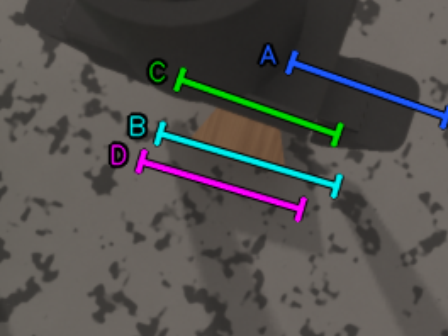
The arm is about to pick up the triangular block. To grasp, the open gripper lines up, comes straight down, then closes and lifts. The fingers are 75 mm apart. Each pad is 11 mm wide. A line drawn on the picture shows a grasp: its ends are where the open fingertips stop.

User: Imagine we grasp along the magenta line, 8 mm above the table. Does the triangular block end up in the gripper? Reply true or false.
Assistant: false
